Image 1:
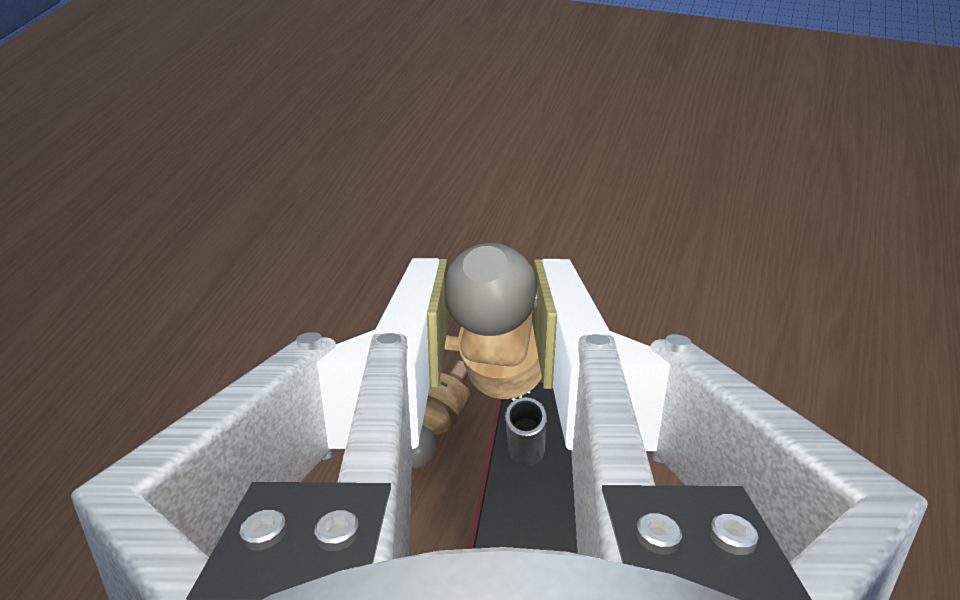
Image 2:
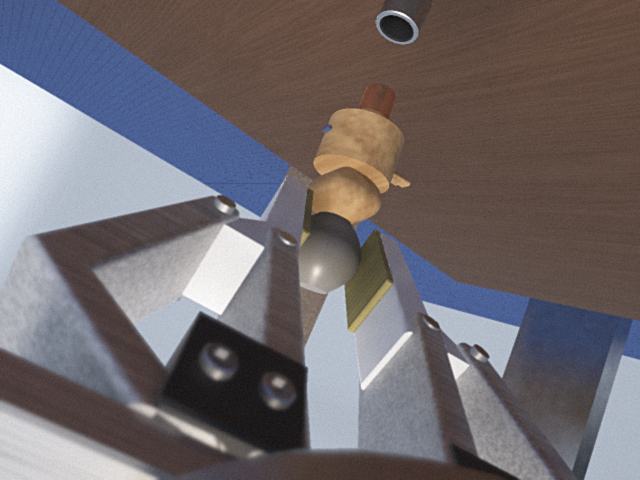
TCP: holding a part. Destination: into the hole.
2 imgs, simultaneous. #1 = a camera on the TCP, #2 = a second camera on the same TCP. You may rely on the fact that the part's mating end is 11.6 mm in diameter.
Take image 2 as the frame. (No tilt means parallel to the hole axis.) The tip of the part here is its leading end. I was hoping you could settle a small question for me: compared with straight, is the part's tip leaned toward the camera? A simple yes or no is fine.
No
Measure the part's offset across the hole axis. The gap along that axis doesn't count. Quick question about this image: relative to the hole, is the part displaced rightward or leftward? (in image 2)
It's displaced rightward.
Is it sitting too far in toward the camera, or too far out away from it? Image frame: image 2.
Too far out away from it
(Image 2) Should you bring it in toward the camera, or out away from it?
In toward the camera
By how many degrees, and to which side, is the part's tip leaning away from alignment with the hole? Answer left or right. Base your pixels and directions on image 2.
4 degrees, left
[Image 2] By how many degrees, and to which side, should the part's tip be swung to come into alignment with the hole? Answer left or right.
4 degrees, right
